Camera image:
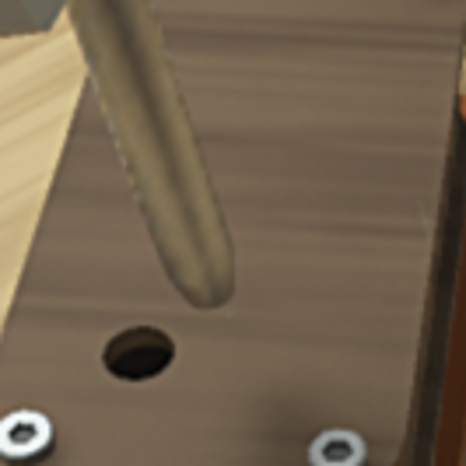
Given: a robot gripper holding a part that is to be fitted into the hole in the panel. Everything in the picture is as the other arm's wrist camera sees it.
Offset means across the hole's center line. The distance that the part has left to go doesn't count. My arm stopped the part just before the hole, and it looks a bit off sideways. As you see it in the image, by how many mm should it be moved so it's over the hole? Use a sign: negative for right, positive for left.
+7.5 mm
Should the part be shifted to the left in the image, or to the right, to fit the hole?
It should be shifted to the left.
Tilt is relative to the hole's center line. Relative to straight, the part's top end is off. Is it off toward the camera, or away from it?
away
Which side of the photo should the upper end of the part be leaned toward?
The right.
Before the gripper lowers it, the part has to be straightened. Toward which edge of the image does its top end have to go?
Right
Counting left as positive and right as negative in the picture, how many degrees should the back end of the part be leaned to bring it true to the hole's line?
-5°
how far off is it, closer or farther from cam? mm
closer, 3.4 mm
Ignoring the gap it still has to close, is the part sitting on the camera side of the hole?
Yes
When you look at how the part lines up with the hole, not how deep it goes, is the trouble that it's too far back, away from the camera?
No
